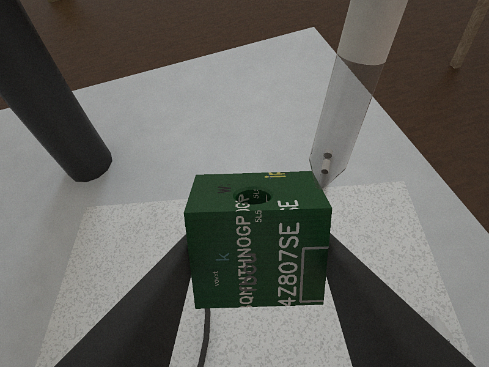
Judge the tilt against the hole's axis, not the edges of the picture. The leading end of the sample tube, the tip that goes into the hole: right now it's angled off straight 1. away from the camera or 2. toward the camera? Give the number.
1

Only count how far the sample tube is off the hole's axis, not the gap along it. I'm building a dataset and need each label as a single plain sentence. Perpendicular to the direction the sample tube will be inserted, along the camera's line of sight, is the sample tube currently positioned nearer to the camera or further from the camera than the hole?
It is positioned nearer to the camera.

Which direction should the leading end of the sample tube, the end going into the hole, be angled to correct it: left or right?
right

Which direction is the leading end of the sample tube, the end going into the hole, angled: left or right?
left

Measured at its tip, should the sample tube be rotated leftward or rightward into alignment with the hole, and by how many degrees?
Rightward, 8°

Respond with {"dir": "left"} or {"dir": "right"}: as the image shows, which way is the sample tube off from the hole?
{"dir": "right"}

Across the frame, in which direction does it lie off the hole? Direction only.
right

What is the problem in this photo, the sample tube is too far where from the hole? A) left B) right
B
